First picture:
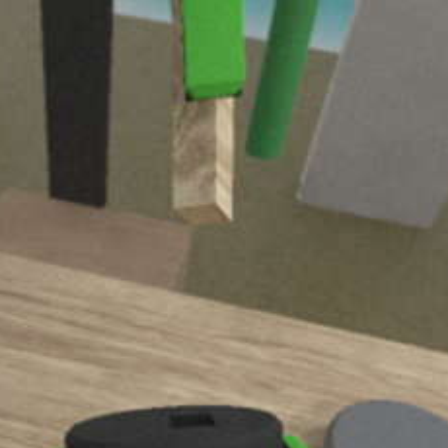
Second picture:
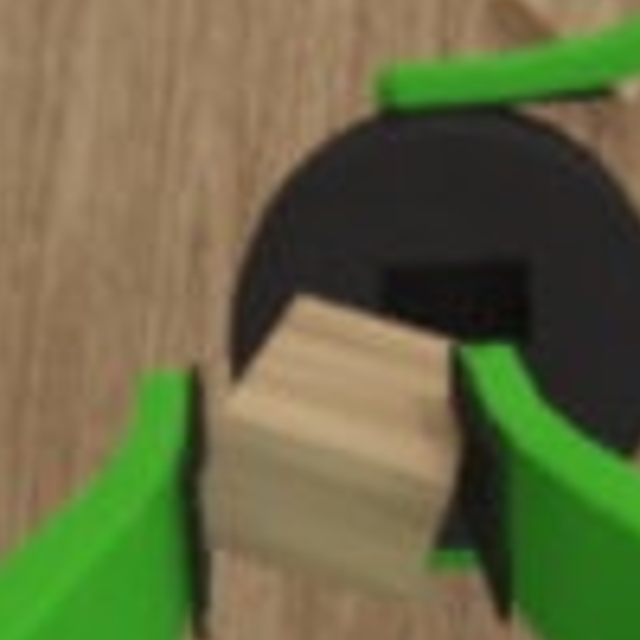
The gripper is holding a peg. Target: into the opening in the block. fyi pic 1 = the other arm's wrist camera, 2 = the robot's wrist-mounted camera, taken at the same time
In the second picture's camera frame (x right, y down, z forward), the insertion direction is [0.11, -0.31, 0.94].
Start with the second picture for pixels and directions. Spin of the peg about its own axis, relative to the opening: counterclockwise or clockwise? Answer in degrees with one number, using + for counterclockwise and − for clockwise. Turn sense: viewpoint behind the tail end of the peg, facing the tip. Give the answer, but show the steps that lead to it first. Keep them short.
Across its tip, its midline runs from [284, 346] to [458, 400]
Matched to the opening, that would run from [281, 376] to [463, 369]
So it's rolled about 20° clockwise
=> -20
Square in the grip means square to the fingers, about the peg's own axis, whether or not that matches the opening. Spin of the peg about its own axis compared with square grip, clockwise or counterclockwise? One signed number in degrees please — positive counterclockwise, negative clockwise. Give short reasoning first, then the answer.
Across its tip, its midline runs from [284, 346] to [458, 400]
Square in the fingers, that would run from [281, 376] to [463, 369]
So it's rolled about 20° clockwise
=> -20
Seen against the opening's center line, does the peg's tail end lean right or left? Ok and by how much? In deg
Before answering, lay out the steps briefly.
Tip at [371, 373]
30 mm back along its center line: [340, 451]
If it were straight, that would be at [366, 466]
The difference has a component of 26.4 px left
At about 11.4 px/mm, that's 26.4 / 11.4 = 2.3 mm
Its tail end leans asin(2.3 / 30) = 4° that way, so its tip points right
=> 4° left
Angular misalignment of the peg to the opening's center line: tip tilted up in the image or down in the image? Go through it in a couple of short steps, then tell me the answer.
Tip at [371, 373]
30 mm back along its center line: [340, 451]
If it were straight, that would be at [366, 466]
The difference has a component of 13.7 px up in the image
At about 10.76 px/mm, that's 13.7 / 10.76 = 1.3 mm
Its tail end leans asin(1.3 / 30) = 2° that way, so its tip points down in the image
=> Down
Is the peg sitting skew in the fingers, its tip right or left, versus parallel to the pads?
Right
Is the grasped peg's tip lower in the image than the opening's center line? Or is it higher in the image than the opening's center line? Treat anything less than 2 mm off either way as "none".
Higher
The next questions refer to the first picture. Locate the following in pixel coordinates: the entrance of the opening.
[191, 420]
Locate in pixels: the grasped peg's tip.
[204, 214]
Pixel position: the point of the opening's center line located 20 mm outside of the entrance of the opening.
[188, 346]
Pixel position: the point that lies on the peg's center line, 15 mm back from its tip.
[204, 154]
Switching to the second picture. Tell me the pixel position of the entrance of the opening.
[454, 305]
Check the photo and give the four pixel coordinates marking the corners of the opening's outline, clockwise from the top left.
[378, 266], [528, 257], [530, 344], [383, 352]
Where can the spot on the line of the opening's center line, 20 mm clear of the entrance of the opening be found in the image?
[459, 345]
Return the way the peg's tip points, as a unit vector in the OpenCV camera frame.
[0.18, -0.27, 0.95]
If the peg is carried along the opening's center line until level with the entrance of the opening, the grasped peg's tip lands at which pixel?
[377, 261]
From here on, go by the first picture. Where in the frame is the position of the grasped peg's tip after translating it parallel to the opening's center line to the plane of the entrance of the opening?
[211, 413]
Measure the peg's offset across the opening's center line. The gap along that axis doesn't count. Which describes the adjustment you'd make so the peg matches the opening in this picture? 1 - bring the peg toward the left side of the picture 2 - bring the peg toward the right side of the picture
1
